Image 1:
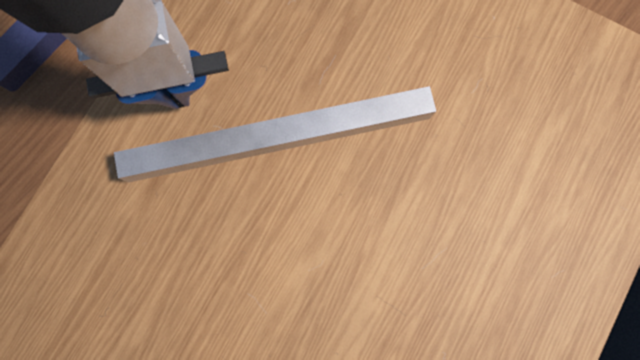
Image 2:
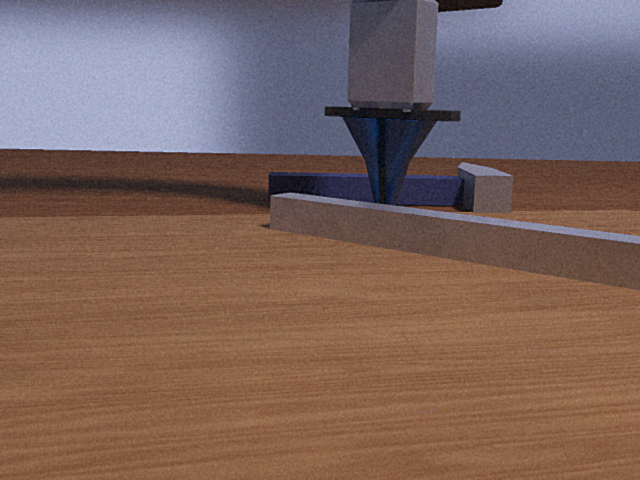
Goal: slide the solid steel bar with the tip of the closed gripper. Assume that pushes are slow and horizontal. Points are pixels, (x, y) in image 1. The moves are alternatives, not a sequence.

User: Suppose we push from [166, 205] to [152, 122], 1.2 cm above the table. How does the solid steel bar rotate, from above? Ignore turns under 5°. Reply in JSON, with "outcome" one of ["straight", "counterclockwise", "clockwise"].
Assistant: {"outcome": "clockwise"}

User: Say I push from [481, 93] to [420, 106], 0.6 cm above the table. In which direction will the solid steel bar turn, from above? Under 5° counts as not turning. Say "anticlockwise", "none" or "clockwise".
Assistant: none

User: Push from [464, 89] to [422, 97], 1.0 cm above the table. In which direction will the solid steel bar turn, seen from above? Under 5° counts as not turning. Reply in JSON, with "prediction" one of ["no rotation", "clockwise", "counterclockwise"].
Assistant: {"prediction": "no rotation"}

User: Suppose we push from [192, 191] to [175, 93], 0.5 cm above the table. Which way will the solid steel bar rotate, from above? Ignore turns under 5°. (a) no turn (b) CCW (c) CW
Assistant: c

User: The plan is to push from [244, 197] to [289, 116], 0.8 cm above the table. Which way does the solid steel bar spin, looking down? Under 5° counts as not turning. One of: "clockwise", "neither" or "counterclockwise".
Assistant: neither

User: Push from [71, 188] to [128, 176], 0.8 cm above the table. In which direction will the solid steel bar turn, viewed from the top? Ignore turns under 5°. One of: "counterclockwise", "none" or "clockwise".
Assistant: none
